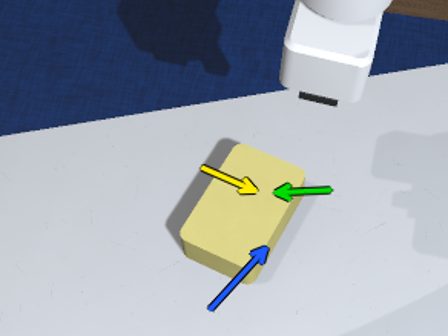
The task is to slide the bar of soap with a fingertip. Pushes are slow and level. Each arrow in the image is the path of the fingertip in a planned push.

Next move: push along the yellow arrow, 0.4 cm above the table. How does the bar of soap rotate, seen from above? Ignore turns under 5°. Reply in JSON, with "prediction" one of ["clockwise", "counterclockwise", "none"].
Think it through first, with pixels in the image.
The push goes from (202, 167) to (254, 190).
In the image, it goes mostly right.
The center of mass is at (244, 212). Projected to the push's height, it's at (244, 218).
The push's line passes above the center of mass.
Pushing right, above the center of mass, turns it clockwise.
Answer: {"prediction": "clockwise"}
